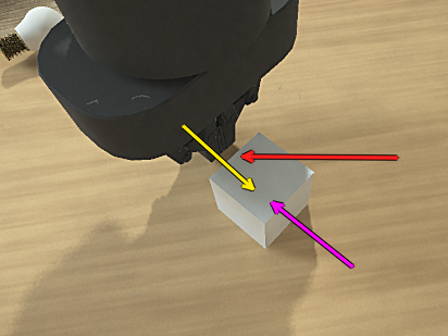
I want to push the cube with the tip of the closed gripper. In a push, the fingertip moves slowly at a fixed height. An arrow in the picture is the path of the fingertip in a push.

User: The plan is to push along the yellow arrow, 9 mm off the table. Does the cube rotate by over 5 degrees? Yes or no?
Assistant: No
